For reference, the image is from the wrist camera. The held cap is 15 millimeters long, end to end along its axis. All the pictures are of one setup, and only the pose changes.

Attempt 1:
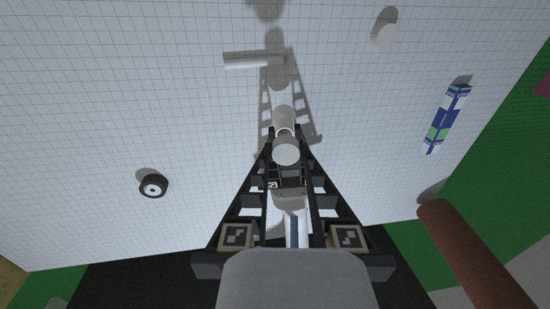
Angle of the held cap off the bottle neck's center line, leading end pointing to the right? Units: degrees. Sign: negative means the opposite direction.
0.0

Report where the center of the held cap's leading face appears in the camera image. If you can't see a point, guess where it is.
(285, 145)

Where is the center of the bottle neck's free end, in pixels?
(284, 135)

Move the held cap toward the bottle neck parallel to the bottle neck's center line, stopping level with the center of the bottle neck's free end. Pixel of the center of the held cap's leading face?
(284, 133)

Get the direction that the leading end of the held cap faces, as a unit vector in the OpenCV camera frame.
[0.01, -0.62, 0.79]

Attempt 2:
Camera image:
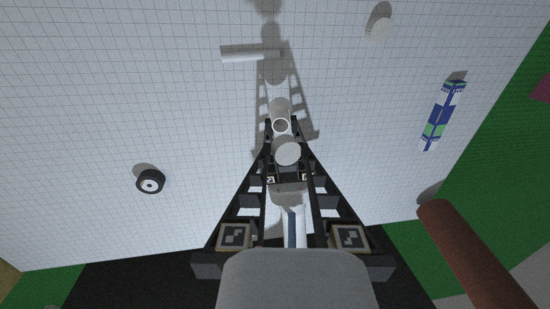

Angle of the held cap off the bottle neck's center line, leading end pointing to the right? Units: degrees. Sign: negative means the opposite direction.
-17.1

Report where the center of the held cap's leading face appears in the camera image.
(283, 145)

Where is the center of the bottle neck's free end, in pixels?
(280, 125)

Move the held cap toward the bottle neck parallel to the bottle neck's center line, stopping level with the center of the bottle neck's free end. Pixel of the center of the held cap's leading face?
(282, 130)

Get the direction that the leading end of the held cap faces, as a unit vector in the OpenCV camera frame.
[-0.28, -0.54, 0.79]

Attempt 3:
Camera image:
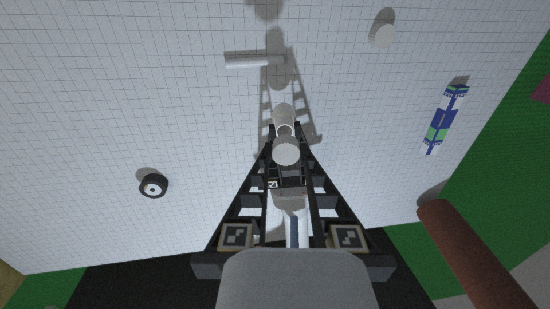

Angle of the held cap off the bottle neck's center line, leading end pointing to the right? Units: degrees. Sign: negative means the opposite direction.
0.0

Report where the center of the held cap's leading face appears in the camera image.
(285, 145)

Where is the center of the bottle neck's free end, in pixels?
(284, 132)

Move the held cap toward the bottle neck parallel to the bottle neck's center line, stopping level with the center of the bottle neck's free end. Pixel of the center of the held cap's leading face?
(284, 132)

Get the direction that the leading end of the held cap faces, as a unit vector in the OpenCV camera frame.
[0.01, -0.59, 0.81]

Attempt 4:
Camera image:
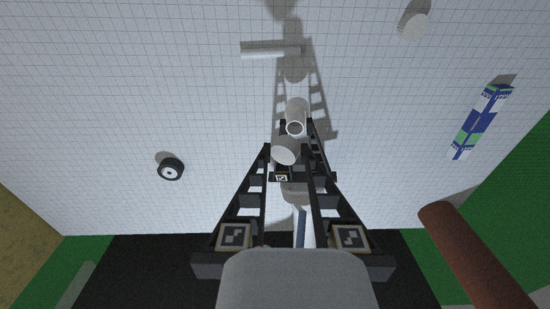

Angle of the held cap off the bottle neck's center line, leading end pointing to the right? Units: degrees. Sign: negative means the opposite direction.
17.0

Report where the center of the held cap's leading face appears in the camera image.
(288, 145)

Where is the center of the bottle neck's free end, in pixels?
(294, 128)

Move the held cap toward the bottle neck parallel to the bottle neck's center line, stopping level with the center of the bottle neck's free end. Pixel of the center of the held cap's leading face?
(290, 130)

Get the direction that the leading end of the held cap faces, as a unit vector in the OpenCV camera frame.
[0.43, -0.69, 0.59]

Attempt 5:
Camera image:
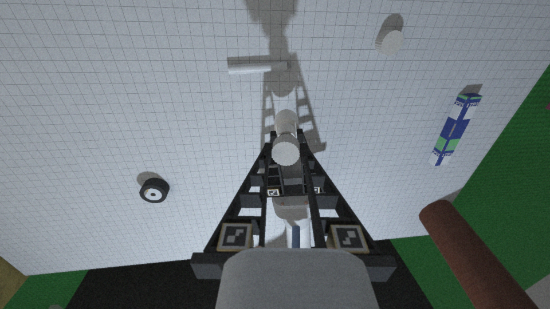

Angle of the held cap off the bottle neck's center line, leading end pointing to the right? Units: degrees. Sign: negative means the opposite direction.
2.9

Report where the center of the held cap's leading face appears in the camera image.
(286, 146)

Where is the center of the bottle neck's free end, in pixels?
(286, 139)

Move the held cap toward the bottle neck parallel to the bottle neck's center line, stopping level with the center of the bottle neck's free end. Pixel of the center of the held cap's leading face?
(286, 137)

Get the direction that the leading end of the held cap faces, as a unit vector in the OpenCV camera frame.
[0.10, -0.54, 0.84]

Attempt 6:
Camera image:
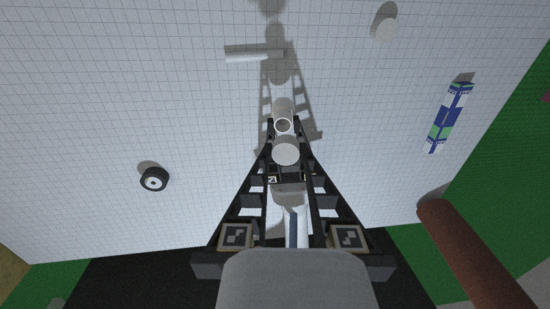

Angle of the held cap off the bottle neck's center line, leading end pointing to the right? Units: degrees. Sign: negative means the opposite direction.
2.6

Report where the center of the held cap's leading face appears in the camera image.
(286, 145)

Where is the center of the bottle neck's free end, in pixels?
(282, 125)

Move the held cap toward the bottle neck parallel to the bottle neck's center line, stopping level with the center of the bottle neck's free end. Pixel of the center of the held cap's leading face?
(285, 130)

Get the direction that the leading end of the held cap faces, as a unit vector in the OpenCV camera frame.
[0.08, -0.59, 0.80]

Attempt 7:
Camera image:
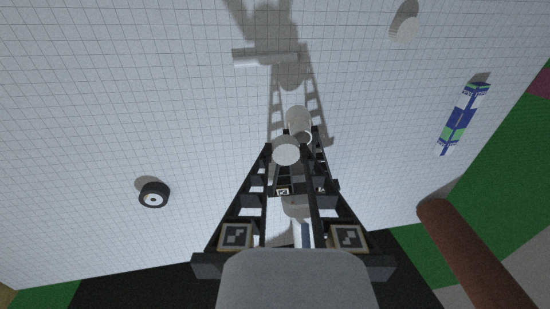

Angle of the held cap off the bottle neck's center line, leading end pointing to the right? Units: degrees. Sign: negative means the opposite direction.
-1.5

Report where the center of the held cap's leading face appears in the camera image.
(284, 145)

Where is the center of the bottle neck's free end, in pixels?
(302, 138)

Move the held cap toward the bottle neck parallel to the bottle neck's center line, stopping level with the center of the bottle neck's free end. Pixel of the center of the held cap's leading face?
(284, 143)

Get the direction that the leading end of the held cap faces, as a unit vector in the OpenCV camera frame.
[-0.05, -0.63, 0.78]

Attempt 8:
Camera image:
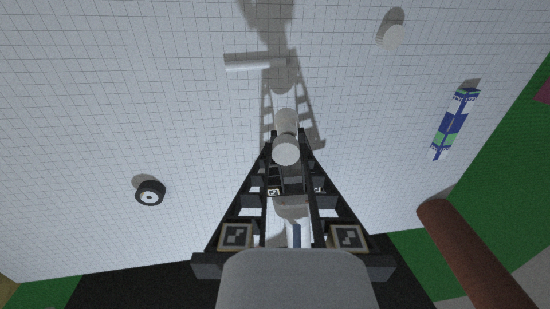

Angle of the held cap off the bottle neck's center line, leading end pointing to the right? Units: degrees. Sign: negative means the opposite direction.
0.4

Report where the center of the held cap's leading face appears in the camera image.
(285, 145)

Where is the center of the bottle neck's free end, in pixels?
(287, 139)

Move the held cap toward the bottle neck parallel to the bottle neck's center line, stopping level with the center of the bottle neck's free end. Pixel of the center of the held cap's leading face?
(285, 140)

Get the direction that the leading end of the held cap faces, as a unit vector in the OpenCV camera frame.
[0.02, -0.59, 0.81]
